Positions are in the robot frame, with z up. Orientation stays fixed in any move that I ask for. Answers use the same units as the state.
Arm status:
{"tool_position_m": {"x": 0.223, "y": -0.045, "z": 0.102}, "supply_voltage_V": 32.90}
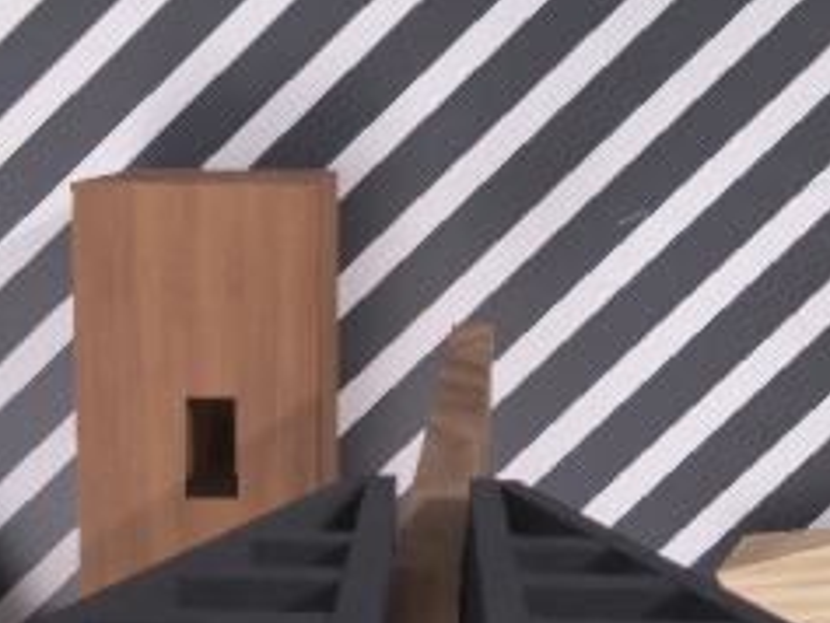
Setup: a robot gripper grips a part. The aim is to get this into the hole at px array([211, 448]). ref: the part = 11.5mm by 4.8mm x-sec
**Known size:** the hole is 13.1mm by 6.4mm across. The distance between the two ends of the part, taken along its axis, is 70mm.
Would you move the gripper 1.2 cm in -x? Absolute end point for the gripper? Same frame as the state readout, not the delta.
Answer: {"x": 0.211, "y": -0.045, "z": 0.102}
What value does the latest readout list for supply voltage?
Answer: 32.90 V
